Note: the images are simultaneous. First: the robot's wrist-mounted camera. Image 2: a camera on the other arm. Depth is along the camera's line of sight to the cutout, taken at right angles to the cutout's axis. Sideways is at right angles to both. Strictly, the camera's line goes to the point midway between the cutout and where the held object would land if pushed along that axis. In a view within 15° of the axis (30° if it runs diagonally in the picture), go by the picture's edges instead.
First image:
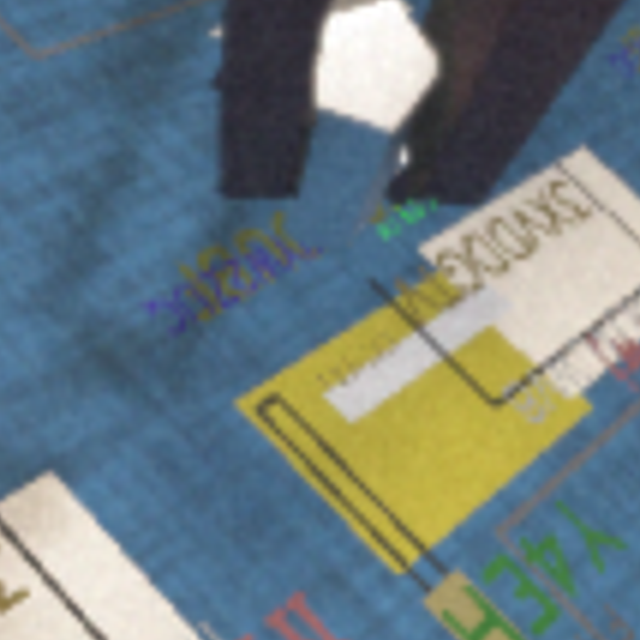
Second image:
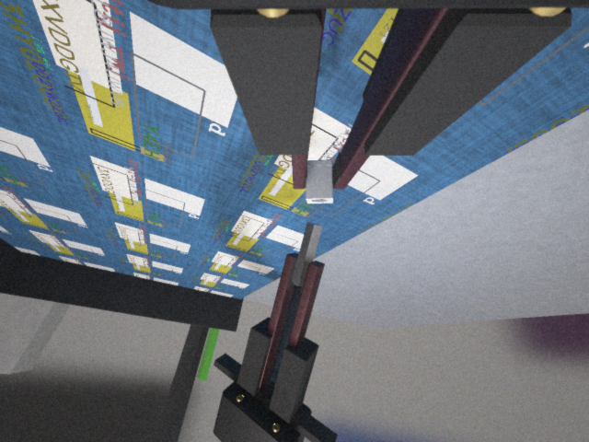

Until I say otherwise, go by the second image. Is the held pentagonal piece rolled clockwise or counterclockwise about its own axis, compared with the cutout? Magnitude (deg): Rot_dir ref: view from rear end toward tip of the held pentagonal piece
Counterclockwise, 18°
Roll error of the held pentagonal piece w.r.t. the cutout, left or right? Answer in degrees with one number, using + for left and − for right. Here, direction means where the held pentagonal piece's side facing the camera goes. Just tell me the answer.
+18
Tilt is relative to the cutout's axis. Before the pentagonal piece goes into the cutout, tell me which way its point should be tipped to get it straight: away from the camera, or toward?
Away
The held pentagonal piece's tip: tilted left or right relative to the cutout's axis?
Right
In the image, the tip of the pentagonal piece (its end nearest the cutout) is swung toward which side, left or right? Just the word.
right
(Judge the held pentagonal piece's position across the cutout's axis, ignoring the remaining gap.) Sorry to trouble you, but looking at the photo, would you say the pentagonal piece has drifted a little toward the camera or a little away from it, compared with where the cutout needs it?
away
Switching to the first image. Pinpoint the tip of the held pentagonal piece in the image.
[326, 207]
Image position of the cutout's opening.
[371, 89]
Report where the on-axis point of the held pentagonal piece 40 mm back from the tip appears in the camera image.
[363, 89]
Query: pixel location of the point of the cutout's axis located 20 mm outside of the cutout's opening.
[443, 22]
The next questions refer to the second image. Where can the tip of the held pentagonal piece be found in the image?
[315, 223]
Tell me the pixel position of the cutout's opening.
[319, 201]
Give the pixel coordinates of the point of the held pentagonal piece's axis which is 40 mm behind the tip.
[301, 275]
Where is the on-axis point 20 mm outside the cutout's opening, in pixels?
[320, 232]
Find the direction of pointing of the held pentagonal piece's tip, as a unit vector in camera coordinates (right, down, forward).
[0.25, -0.96, -0.10]
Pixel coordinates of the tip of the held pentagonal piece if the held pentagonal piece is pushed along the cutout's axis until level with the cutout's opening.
[314, 207]
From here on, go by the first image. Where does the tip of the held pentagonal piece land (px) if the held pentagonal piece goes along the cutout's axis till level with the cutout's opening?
[287, 238]
